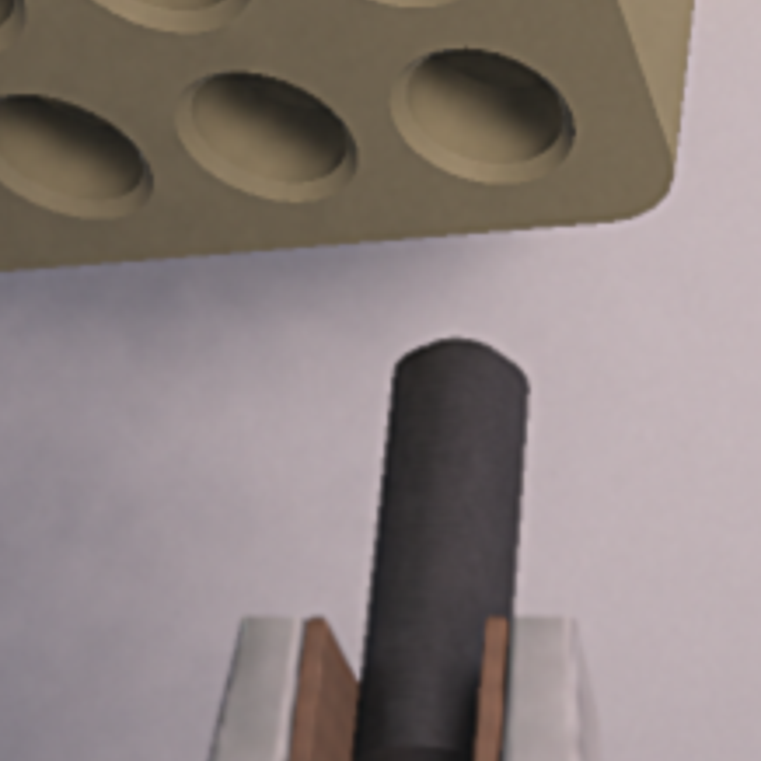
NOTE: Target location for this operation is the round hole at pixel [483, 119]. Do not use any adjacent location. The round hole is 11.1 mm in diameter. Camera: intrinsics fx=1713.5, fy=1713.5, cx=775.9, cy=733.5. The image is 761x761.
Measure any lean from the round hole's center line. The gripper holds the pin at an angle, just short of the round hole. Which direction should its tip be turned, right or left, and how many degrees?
Right, 3.7 degrees
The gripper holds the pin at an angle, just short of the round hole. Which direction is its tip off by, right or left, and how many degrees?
Left, 3.7 degrees
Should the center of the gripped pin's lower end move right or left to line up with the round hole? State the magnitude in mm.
Left, 2 mm
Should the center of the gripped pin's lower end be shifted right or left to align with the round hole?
Left
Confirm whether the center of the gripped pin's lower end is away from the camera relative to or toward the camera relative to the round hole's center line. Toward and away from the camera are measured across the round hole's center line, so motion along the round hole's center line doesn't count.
Away
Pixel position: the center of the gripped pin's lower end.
(463, 365)
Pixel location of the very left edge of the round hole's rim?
(404, 99)
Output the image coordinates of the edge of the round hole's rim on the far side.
(474, 171)
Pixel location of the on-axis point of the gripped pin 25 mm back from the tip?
(434, 688)
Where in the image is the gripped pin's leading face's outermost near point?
(467, 338)
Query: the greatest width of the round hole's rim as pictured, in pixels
161 px
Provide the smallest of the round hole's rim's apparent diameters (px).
109 px
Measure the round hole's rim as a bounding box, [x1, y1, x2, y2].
[403, 59, 561, 174]
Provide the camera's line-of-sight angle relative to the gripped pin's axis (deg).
54.8 degrees
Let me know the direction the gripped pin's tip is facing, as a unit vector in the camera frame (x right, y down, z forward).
[0.00, -0.92, 0.40]
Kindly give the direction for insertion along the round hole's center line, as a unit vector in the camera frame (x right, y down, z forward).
[0.07, -0.91, 0.40]
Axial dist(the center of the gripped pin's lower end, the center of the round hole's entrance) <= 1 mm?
No
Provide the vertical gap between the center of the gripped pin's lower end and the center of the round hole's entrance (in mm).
16 mm
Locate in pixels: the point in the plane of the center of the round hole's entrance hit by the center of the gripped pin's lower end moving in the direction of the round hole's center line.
(494, 181)
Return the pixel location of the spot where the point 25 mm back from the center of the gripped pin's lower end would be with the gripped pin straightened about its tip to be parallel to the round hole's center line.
(408, 687)
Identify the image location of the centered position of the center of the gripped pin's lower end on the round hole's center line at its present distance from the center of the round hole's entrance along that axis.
(449, 308)
